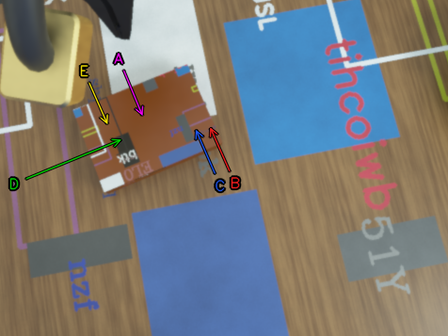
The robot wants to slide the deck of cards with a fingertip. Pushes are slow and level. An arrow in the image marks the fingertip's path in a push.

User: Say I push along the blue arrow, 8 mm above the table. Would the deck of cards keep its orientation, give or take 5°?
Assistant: No.

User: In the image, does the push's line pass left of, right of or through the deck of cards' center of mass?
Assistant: Right of it

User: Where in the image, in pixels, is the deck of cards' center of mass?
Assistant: (148, 128)

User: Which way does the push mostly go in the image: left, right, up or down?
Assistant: up
